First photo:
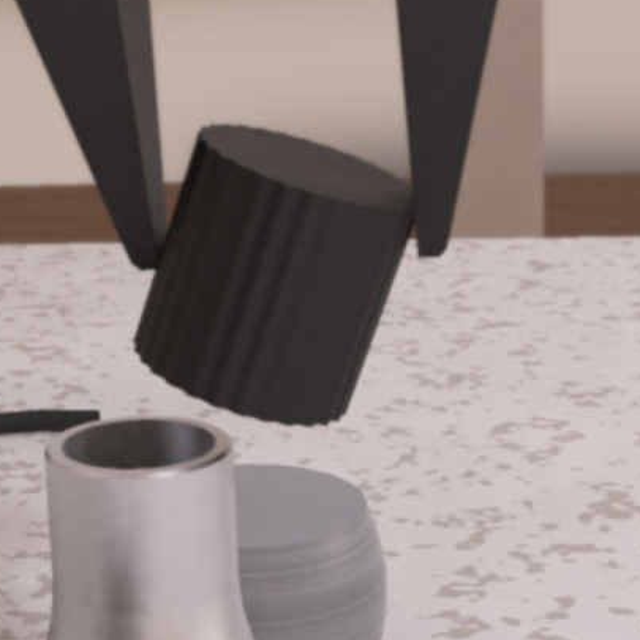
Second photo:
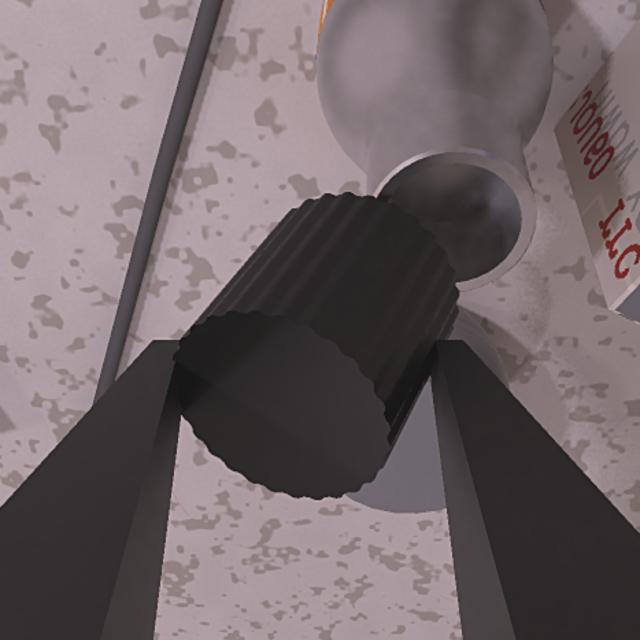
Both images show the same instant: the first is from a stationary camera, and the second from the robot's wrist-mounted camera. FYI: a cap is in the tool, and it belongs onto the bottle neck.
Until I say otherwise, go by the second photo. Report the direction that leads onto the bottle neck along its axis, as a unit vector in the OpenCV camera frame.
[0.05, -0.65, 0.76]
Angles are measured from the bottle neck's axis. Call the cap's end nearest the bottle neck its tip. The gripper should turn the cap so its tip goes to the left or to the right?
So the tip goes to the left.
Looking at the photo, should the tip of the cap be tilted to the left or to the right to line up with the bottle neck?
To the left.
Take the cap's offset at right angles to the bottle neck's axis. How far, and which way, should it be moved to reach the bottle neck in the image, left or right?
12 mm right
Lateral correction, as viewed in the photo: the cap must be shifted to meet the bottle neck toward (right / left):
Right
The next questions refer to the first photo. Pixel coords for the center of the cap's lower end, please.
[239, 373]
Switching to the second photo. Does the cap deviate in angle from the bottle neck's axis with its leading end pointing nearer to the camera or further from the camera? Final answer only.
further
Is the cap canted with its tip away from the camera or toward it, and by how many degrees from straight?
Tip away from the camera, 3°
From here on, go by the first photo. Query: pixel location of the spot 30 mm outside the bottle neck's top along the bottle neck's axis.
[125, 200]
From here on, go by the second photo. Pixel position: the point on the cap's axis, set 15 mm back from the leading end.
[318, 349]
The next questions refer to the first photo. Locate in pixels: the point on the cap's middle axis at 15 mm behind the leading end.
[277, 260]
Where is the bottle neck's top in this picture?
[138, 443]
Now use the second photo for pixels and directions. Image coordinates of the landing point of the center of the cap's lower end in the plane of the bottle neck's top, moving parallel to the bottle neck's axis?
[361, 252]
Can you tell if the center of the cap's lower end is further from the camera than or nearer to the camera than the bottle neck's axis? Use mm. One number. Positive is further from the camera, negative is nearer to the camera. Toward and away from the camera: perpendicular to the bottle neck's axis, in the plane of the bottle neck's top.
3
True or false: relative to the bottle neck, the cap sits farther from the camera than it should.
True
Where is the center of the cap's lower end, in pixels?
[360, 284]
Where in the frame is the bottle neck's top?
[451, 225]
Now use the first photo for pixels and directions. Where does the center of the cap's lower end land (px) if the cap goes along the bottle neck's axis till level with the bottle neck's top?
[242, 434]
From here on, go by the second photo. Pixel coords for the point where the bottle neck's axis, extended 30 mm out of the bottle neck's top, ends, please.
[467, 369]
